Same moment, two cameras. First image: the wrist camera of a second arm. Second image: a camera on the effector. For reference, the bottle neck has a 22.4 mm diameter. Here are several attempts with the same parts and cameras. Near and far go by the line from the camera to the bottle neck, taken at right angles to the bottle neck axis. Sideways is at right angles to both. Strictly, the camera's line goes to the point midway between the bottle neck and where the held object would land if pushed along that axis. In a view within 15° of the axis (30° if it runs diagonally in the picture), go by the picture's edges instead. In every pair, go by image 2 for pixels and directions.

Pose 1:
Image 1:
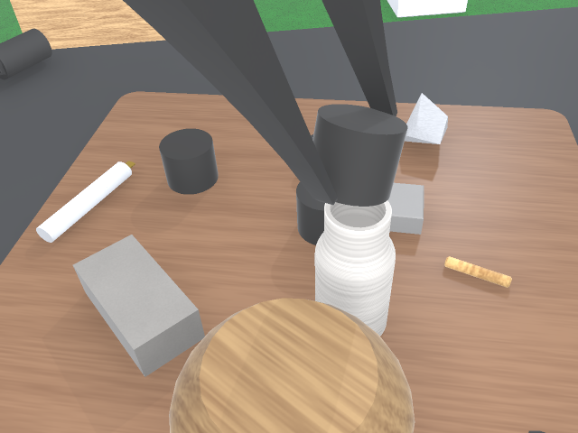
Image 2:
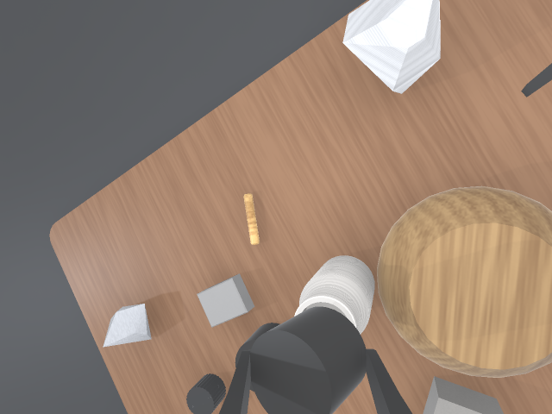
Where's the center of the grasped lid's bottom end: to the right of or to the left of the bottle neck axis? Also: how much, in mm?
3.8 mm right

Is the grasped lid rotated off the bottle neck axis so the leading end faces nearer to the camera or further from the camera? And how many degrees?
8° nearer

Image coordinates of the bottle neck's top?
(323, 327)

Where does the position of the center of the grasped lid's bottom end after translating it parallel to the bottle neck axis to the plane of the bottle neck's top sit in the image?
(332, 335)

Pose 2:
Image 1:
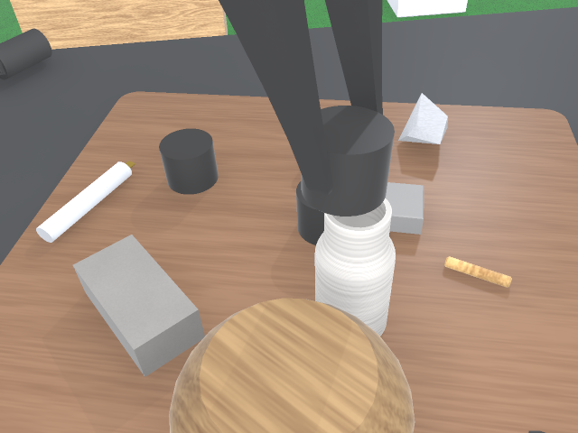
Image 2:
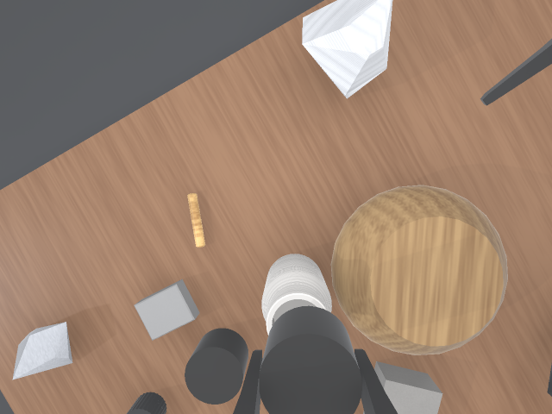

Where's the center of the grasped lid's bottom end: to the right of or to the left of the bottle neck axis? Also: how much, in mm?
2.7 mm right

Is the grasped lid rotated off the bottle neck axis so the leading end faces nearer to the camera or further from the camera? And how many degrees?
0°

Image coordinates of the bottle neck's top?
(298, 325)

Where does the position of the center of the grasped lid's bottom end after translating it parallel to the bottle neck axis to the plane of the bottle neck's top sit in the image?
(307, 336)

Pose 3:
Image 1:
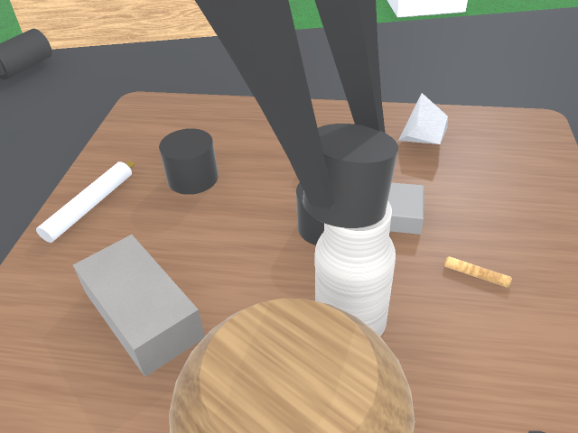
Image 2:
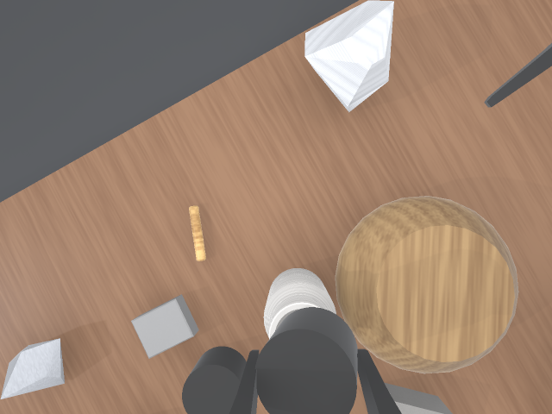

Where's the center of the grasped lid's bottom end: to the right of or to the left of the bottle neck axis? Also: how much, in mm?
3.5 mm right

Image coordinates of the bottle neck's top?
(302, 336)

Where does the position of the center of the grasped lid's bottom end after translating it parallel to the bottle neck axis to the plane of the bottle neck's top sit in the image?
(314, 345)

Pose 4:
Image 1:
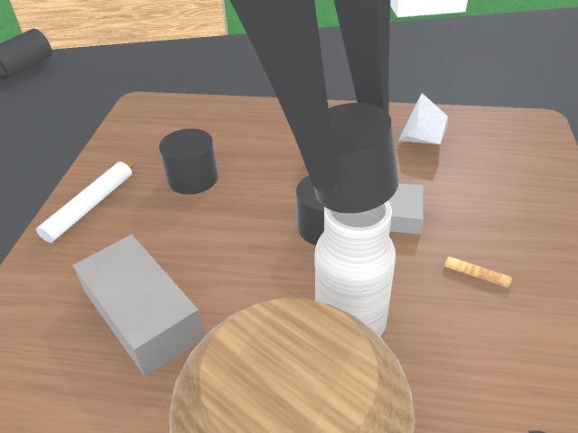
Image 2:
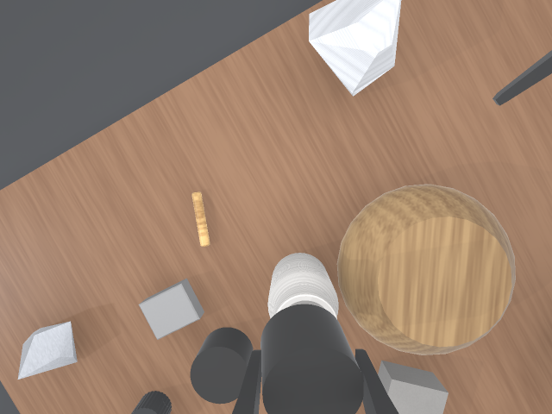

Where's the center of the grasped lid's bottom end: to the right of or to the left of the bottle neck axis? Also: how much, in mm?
1.8 mm left

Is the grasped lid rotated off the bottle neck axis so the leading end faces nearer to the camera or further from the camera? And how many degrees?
10° nearer

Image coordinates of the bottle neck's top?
(305, 326)

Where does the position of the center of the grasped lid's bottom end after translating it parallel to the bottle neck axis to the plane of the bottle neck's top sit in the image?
(301, 331)

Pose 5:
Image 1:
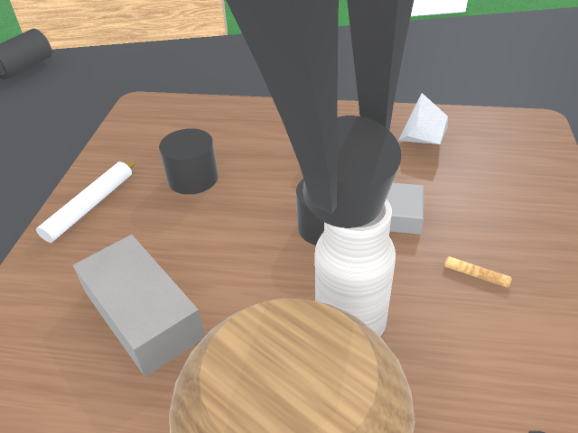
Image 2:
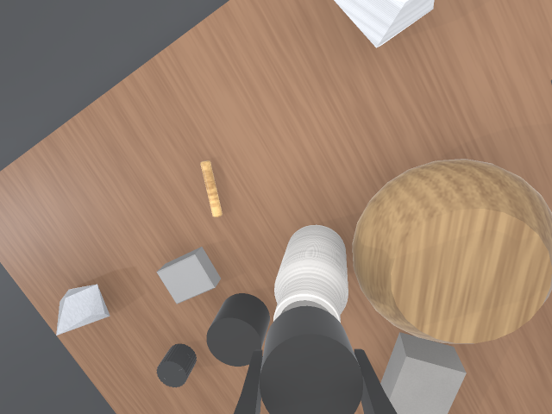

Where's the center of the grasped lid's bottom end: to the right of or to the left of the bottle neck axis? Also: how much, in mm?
1.0 mm right

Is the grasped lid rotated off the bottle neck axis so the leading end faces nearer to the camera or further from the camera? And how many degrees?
14° further

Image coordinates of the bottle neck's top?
(306, 324)

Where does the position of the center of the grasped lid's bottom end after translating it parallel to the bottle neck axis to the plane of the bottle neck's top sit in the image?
(307, 339)
